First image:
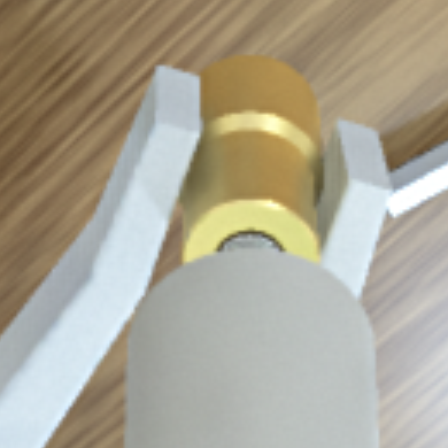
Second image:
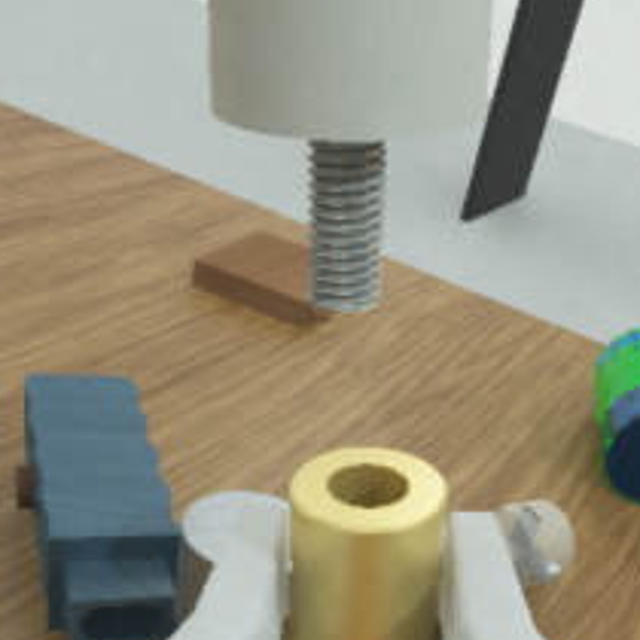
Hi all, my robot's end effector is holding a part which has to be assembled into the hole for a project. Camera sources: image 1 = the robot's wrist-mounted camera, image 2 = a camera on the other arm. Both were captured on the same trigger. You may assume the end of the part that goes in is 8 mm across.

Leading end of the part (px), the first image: (249,262)
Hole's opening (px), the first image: (250,261)
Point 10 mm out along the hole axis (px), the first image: (250,304)
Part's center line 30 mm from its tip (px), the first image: (251,415)
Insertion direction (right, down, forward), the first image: [0.00, -0.49, 0.87]
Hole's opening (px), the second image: (368,485)
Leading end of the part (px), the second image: (344,299)
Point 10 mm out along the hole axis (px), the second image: (371,403)
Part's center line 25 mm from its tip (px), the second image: (349,34)
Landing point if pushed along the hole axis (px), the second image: (341,441)
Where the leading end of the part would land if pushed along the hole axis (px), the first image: (249,190)

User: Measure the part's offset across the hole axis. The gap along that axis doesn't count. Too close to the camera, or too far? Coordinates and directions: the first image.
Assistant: Too close.

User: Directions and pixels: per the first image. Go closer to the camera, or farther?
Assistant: Farther.
